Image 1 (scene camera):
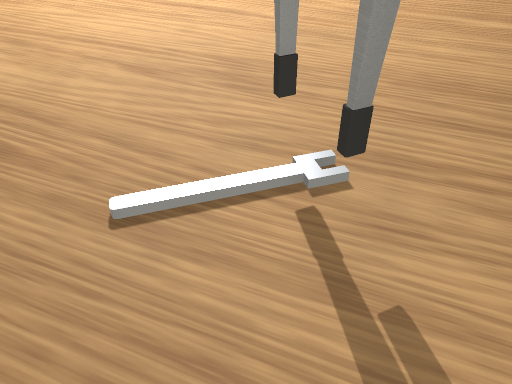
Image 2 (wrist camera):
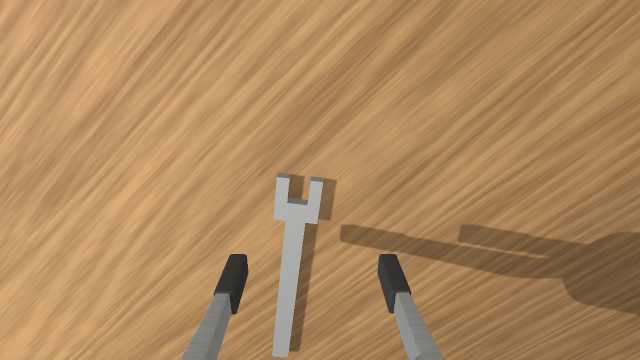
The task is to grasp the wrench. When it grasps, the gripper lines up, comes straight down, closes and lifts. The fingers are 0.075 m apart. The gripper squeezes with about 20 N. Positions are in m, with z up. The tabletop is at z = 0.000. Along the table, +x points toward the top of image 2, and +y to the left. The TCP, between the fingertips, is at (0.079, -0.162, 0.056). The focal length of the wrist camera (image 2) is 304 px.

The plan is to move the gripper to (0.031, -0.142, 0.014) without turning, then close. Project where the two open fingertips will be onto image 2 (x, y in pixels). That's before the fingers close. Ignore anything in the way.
(237, 281) and (335, 280)

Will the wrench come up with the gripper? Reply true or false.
false

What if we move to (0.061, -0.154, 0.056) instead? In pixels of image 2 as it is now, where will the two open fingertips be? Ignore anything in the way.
(236, 288) and (361, 288)

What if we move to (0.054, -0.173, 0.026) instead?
(275, 265) and (382, 265)

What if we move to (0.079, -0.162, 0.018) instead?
(258, 229) and (367, 229)

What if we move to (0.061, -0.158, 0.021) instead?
(253, 252) and (359, 252)
